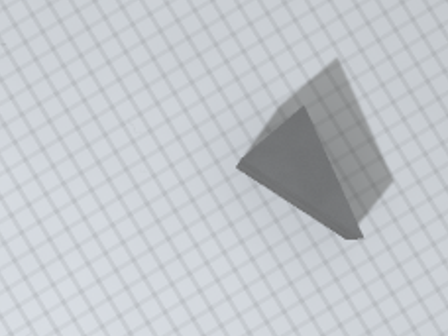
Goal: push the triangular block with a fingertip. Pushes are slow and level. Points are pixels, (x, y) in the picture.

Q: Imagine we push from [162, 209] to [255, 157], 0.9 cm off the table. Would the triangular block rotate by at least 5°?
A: Yes.
